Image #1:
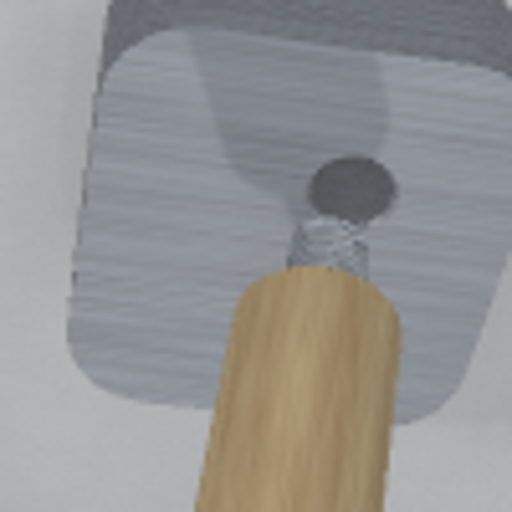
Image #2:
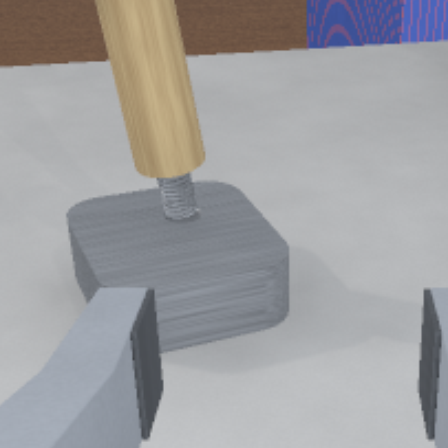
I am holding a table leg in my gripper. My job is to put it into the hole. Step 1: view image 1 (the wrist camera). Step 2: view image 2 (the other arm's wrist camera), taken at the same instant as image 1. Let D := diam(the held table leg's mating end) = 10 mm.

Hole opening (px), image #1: (351, 194)
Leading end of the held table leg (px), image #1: (329, 246)
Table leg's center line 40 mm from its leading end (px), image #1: (294, 478)
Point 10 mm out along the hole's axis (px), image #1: (356, 244)
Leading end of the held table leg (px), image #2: (181, 210)
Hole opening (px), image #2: (182, 213)
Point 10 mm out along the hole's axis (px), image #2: (180, 183)
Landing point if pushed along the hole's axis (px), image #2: (182, 222)
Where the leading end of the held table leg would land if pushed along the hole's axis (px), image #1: (328, 227)
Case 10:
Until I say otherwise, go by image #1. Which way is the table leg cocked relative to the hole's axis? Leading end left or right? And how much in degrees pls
Right, 8°
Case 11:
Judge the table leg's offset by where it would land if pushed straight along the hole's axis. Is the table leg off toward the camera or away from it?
away
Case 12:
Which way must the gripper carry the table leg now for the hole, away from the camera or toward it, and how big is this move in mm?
Toward the camera, 4.7 mm.
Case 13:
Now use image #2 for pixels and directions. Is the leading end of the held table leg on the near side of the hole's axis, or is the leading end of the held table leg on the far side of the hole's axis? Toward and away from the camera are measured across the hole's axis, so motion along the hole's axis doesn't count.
Near side
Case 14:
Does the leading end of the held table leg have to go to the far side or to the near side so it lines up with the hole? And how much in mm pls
Far side, 5.7 mm
